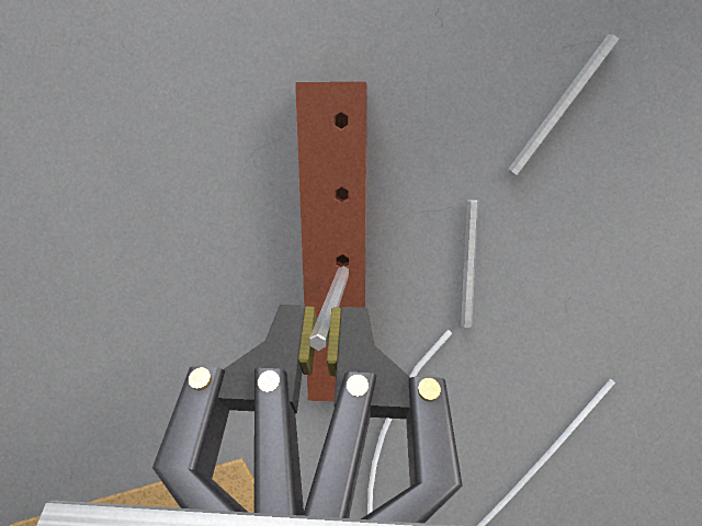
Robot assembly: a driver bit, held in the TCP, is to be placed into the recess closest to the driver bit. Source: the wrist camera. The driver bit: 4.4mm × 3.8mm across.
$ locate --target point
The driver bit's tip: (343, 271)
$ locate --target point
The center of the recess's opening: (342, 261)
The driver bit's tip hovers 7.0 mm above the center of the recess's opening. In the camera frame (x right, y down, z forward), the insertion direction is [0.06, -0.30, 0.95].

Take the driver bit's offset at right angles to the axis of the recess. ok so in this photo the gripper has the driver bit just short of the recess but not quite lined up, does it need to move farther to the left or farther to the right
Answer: farther to the left

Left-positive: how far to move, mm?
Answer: 1.2 mm

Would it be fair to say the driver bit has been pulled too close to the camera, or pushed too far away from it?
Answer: pushed

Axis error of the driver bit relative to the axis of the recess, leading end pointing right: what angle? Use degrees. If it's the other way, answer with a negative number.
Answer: 2

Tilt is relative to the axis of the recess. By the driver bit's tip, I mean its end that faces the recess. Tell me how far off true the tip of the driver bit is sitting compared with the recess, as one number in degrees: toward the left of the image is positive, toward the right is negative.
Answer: -2°

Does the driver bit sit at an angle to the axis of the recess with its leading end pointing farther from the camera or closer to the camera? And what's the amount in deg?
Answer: Closer, 1 deg

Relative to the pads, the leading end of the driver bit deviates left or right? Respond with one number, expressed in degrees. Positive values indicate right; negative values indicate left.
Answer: 3

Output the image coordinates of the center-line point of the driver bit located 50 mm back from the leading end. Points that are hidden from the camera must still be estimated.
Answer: (318, 341)

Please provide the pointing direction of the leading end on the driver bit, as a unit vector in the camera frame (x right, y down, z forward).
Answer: [0.10, -0.31, 0.95]

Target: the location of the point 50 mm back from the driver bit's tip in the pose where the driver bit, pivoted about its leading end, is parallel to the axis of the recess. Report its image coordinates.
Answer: (327, 341)

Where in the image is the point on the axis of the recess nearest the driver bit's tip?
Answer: (340, 267)

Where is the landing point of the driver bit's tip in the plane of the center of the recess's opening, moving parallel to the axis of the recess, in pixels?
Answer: (344, 265)
